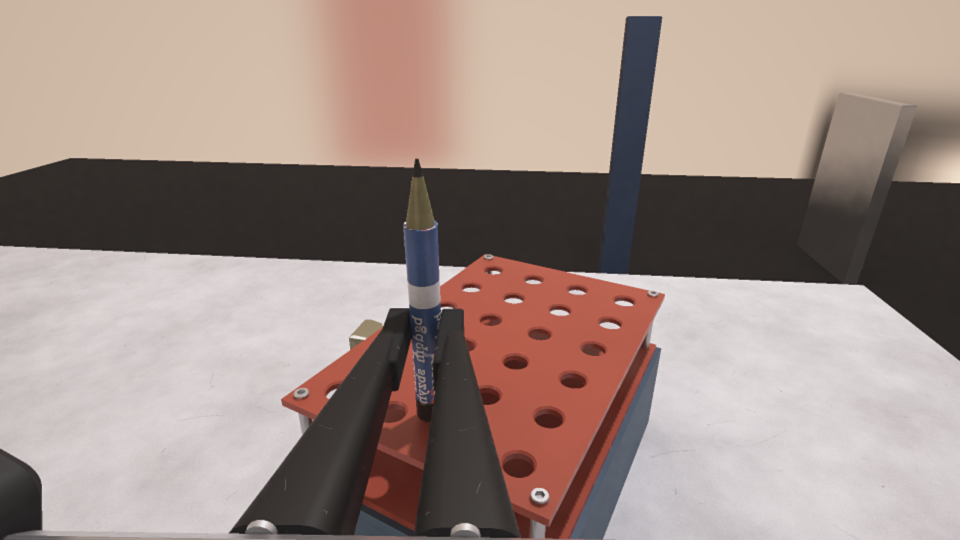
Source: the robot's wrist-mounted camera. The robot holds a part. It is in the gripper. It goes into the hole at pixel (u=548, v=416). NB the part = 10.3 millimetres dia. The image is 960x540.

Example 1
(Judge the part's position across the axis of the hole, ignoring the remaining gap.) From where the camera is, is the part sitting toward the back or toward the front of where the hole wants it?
front
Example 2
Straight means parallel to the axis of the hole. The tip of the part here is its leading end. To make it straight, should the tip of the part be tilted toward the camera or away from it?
The tip should be tilted 3° toward the camera.
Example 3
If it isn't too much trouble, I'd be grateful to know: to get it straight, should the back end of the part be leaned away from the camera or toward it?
Away
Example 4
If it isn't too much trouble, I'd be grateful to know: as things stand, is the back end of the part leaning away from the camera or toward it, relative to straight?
Toward
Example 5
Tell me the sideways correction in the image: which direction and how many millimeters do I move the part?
Right, 44 mm
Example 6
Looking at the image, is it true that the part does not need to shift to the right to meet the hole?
No
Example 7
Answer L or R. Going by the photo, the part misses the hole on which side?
L
